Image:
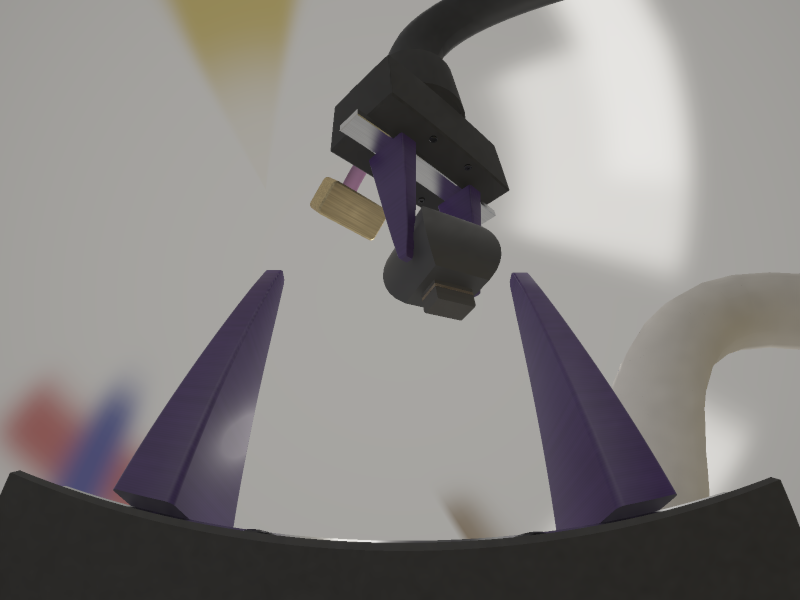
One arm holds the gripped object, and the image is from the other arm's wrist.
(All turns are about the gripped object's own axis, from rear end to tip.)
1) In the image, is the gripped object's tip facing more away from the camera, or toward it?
Toward

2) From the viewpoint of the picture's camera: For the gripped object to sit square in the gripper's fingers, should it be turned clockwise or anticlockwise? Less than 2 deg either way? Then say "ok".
Clockwise

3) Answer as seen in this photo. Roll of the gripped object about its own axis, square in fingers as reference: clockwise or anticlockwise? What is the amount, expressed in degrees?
17 deg anticlockwise

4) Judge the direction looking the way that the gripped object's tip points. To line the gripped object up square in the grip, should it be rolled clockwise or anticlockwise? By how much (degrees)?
17 deg anticlockwise

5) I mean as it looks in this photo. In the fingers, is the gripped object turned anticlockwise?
Yes
